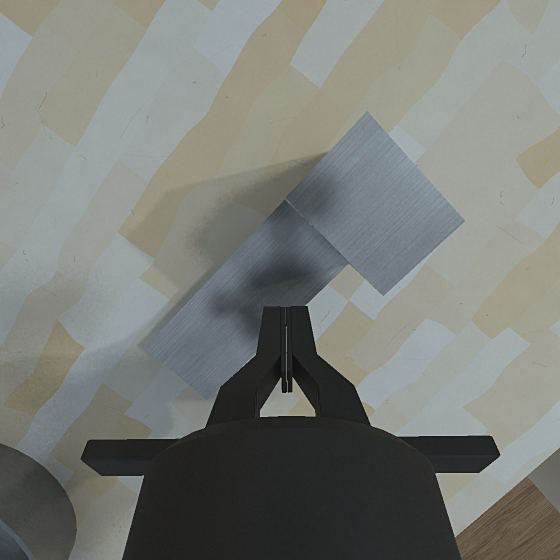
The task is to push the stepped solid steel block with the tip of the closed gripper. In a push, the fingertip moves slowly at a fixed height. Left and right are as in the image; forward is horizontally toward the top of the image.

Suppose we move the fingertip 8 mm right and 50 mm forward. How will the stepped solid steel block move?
It slides along with almost no turn.

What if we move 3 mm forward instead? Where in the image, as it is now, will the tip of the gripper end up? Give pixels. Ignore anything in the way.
(285, 311)

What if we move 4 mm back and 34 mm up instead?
(286, 364)
